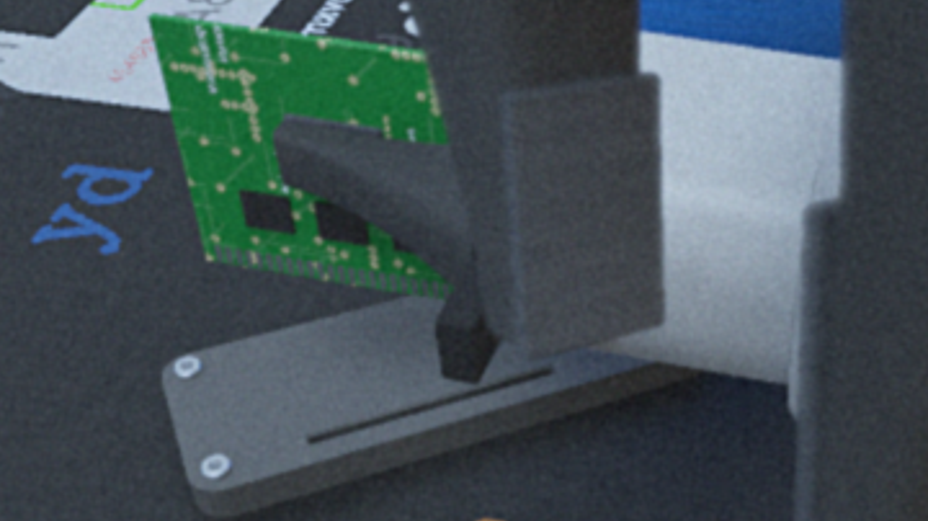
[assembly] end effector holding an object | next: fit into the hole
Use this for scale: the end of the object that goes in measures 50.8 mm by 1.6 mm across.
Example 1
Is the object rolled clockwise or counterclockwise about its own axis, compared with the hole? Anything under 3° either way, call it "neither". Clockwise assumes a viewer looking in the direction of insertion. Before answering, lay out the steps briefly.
Across its leading end, its midline runs from (212, 259) to (466, 301)
Matched to the hole, that would run from (197, 311) to (468, 250)
So it's rolled about 38° clockwise
=> Clockwise

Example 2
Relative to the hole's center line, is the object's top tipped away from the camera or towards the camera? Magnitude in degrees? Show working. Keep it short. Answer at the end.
If it were straight, the object would be seen about 51° from end-on
It's seen about 55° from end-on
Its top leans 55 - 51 = 4° away from the camera, so its leading end points towards the camera
=> 4° away

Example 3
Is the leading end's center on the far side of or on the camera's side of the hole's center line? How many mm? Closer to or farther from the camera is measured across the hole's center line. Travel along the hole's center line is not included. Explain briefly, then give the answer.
Leading end at (337, 280), hole at (434, 403)
Gap along the axis ≈ 37.3 mm
Pushed straight in, it lands at (367, 422)
Its miss has a component of 7.5 px towards the camera
Scale that way ≈ 3.43 px/mm
Offset = 7.5 / 3.43 = 2.2 mm
=> 2.2 mm to the camera's side
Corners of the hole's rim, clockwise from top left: (308, 435), (549, 366), (552, 372), (311, 442)
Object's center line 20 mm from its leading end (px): (321, 186)
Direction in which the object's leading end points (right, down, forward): [-0.04, 0.77, 0.64]
